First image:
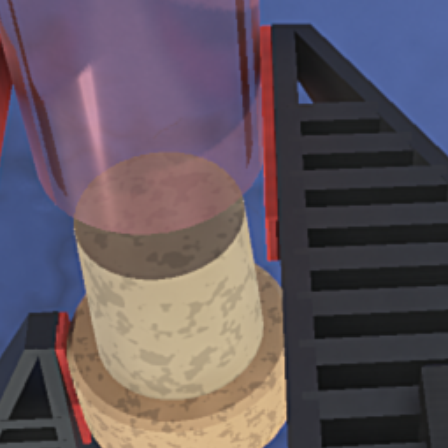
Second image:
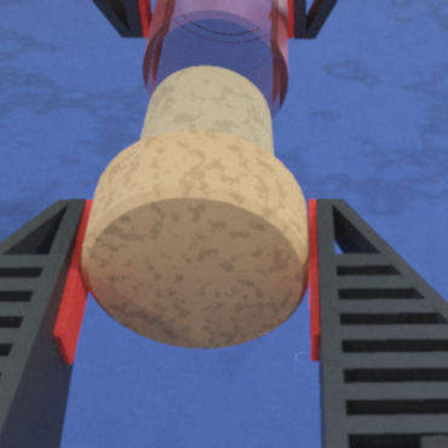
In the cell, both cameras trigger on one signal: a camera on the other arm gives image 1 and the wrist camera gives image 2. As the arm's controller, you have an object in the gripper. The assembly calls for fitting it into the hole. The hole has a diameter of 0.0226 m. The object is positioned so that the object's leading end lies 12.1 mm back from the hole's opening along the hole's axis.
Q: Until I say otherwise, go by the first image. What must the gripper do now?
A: It's lined up and straight, so slide it straight in.
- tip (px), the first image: [159, 212]
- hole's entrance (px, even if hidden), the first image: [151, 146]
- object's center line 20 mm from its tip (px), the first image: [177, 311]
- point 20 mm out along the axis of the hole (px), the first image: [169, 255]
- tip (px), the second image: [210, 120]
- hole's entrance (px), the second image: [216, 78]
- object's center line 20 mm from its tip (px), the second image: [204, 196]
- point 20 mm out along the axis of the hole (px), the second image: [209, 147]
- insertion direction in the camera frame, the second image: [-0.04, -0.75, 0.66]
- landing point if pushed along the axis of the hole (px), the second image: [214, 80]
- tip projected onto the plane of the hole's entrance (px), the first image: [148, 143]
